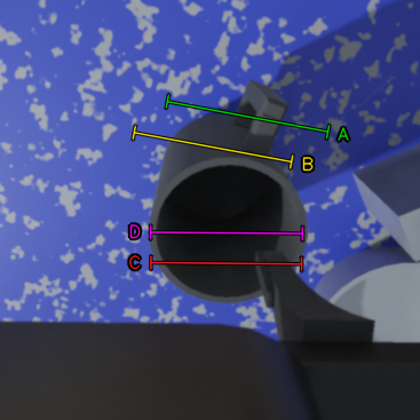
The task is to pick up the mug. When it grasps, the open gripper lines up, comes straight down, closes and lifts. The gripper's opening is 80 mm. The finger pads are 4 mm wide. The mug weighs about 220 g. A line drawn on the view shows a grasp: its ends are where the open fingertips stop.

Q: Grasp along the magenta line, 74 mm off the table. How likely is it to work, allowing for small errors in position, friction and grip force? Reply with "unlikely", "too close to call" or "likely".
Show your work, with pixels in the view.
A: Open fingertips: (150, 232) and (302, 233)
Way in: clear.
The fingers overlap it by 24 mm from their tips.
Width at the pads: 71 mm
Once gripped, the pads press on it about 20° from head-on.
Weight: about 220 g
Center of mass: (225, 182), 18 mm horizontally from the middle of where it's gripped
The pads can hold that.
Answer: likely
